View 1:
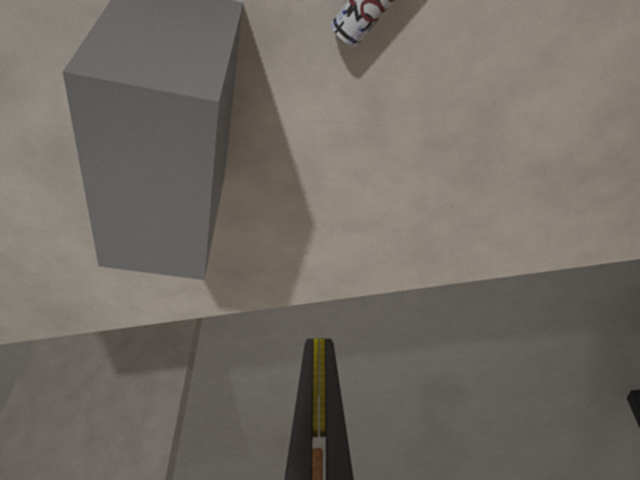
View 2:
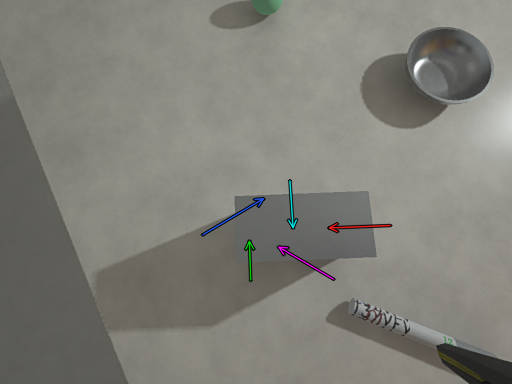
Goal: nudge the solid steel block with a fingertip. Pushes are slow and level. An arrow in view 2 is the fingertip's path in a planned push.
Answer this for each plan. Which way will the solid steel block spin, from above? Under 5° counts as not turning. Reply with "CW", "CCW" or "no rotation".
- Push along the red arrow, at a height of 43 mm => no rotation
